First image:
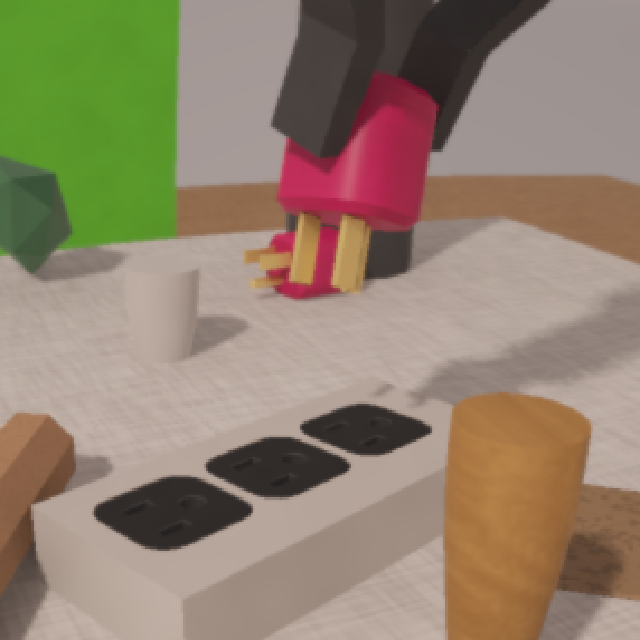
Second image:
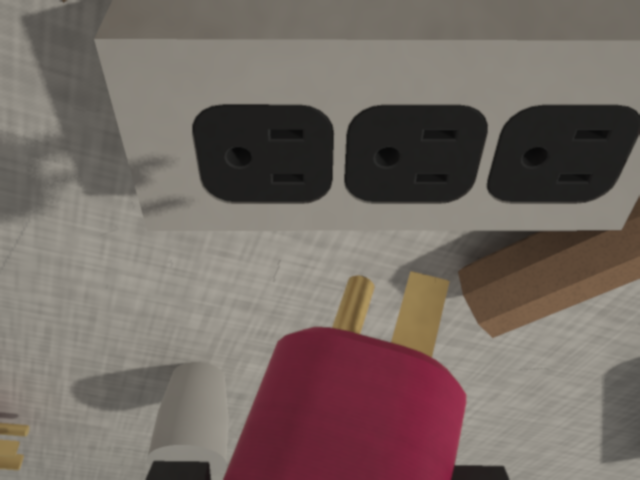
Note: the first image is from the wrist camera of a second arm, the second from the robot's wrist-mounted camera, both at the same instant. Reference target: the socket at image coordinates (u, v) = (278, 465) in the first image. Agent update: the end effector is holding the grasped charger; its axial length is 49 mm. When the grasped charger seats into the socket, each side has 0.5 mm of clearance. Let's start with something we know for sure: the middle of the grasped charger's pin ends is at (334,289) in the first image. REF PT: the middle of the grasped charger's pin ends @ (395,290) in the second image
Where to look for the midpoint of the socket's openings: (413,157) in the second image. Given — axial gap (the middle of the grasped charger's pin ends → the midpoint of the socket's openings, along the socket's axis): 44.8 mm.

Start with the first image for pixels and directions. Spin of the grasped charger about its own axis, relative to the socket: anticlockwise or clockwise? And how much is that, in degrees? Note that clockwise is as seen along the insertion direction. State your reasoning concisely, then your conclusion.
Across its tip, its midline runs from (311,286) to (359,292)
Matched to the socket, that would run from (311,286) to (358,291)
So it's rolled about 1° anticlockwise
So: 1 degree anticlockwise
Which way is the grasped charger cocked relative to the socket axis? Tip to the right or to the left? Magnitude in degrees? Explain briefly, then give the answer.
Tip at (334,289)
30 mm back along its center line: (355,163)
If it were straight, that would be at (341,161)
The difference has a component of 15.4 px to the right
At about 4.4 px/mm, that's 15.4 / 4.4 = 3.5 mm
Its rear end leans asin(3.5 / 30) = 7° that way, so its tip points to the left
So: 7 degrees left
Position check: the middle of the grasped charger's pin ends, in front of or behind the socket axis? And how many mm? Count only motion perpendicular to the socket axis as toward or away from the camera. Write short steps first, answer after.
The first image: tip at (334,289), socket at (278,465)
The second image: tip at (395,290), socket at (413,157)
Let g be the gap along the axis, d the offset away from the first image's camera, and s the offset to the right in the first image
s ≈ 11.9 mm
In the first image it looks 41.0 mm out along the axis: 0.9 g + 0.43 d - 0.01 s = 41.0
In the second image it looks -6.9 mm across the axis (right is positive): -0.89 d - 0.46 s = -6.9
Solving: g = 44.9 mm, d = 1.6 mm
So: 1.6 mm behind
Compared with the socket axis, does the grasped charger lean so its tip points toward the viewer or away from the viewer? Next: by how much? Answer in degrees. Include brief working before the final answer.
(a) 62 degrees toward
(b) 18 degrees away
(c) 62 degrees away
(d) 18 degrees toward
If it were straight, the grasped charger would be seen about 75° from end-on
It's seen about 93° from end-on
Its rear end leans 93 - 75 = 18° away from the viewer, so its tip points toward the viewer
So: d
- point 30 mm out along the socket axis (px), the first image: (281,349)
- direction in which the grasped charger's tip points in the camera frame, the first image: [-0.16, 0.98, 0.10]
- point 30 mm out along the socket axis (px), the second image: (431,255)
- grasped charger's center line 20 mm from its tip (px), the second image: (364,397)
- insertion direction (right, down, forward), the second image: [-0.01, -0.73, 0.69]
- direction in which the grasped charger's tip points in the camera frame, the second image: [0.30, -0.77, 0.56]
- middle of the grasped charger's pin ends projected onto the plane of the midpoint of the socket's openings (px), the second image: (375,130)
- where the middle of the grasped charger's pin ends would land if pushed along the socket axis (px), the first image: (326,464)
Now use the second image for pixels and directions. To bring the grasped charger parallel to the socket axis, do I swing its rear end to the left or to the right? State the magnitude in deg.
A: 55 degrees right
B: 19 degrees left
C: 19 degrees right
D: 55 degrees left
C
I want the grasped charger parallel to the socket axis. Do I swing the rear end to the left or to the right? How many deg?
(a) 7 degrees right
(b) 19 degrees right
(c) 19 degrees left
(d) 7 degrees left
b
